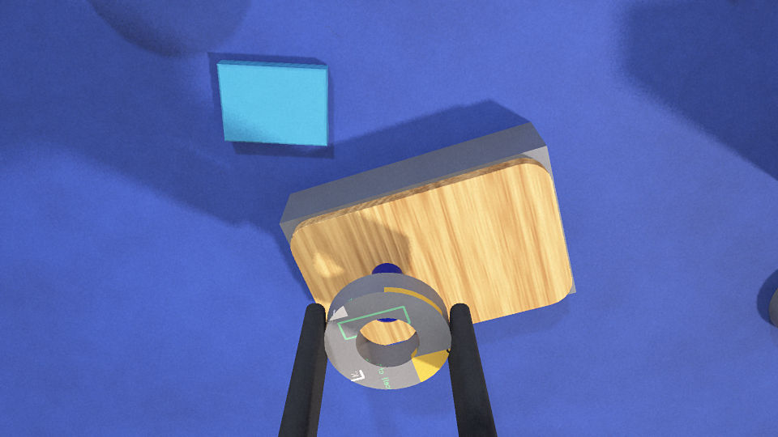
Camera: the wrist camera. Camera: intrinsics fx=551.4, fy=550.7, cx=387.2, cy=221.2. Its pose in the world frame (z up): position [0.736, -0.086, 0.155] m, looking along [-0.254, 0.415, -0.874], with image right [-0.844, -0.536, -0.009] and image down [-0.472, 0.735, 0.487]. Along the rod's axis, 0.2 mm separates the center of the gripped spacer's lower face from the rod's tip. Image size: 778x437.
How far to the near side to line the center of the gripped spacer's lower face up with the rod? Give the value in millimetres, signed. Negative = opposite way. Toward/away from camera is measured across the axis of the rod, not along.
3
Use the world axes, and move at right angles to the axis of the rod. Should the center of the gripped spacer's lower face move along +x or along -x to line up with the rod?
+x
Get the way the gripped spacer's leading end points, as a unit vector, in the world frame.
[0.00, 0.00, -1.00]
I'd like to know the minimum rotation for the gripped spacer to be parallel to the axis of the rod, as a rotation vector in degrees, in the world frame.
[0, 0, 0]
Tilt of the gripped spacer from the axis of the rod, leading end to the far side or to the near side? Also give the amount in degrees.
0°
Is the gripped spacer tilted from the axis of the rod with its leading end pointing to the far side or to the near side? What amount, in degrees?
0°
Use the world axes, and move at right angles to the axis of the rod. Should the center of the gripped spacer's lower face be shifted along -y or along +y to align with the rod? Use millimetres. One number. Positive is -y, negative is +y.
2
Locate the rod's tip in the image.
[386, 313]
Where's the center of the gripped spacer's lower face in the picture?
[387, 321]
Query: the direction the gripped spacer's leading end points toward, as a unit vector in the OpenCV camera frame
[0.00, -0.49, 0.87]
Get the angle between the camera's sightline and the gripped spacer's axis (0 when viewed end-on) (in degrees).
39
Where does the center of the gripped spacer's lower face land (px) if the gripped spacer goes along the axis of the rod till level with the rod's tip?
[387, 321]
